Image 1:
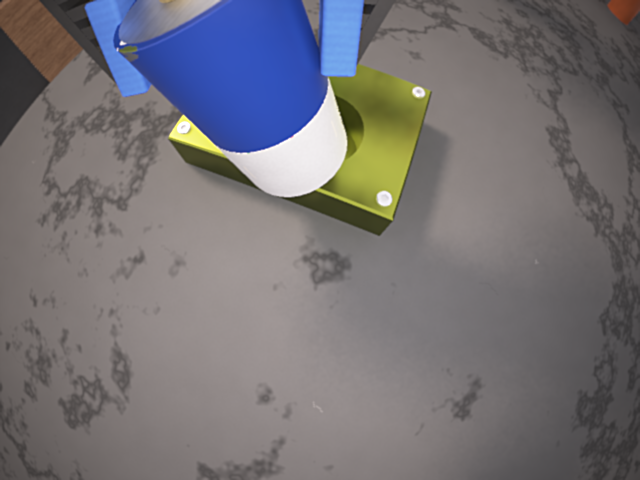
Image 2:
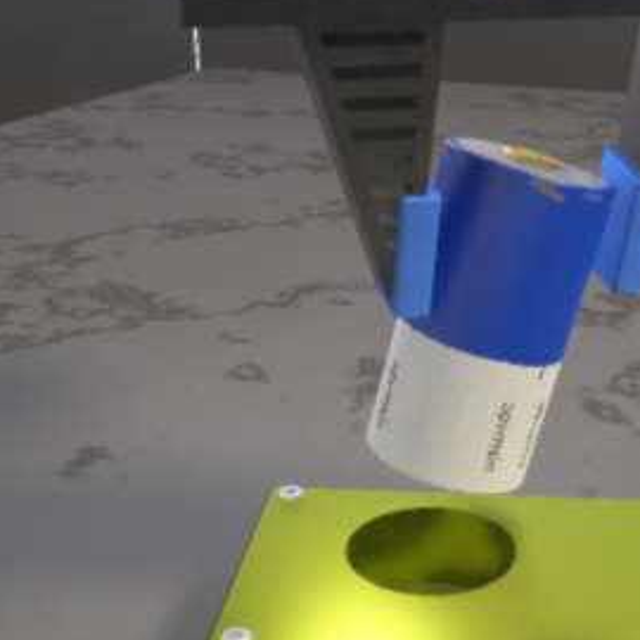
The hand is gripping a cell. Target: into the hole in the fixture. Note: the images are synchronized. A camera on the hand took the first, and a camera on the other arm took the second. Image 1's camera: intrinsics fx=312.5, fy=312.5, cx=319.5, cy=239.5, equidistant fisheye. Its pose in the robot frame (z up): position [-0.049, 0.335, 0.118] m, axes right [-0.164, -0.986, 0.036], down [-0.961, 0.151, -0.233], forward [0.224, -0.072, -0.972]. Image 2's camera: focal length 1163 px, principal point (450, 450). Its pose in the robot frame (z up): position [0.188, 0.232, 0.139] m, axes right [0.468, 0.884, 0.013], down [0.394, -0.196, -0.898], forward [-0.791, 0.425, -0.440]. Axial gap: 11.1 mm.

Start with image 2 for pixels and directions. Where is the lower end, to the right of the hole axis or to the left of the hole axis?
Right

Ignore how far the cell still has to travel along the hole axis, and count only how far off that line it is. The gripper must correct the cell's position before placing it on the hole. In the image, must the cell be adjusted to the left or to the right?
To the left

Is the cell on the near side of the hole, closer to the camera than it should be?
No

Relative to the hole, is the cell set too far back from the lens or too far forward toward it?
Too far back from the lens, 17.6 mm.

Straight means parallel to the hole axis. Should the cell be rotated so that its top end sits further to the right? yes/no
no

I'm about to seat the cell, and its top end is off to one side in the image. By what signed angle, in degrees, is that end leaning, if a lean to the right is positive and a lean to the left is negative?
15°

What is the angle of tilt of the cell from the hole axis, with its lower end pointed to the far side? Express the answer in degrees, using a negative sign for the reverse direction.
-4

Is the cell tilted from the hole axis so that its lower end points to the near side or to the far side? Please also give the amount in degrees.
Near side, 4°

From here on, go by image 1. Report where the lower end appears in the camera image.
(294, 148)

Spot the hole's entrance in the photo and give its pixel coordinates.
(318, 126)

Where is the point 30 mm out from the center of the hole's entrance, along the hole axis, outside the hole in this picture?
(322, 69)

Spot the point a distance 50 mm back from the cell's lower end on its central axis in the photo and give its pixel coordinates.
(216, 25)

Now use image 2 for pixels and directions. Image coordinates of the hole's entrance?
(431, 548)

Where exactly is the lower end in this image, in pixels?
(444, 457)

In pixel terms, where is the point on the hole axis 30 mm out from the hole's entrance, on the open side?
(432, 407)

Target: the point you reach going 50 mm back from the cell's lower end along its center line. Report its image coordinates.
(515, 219)

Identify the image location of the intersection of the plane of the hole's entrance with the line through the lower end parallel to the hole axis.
(444, 505)

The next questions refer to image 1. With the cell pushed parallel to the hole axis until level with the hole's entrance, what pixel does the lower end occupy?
(295, 164)

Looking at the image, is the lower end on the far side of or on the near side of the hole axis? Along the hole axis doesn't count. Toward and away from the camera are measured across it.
Near side

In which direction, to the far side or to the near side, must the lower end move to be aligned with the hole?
Far side
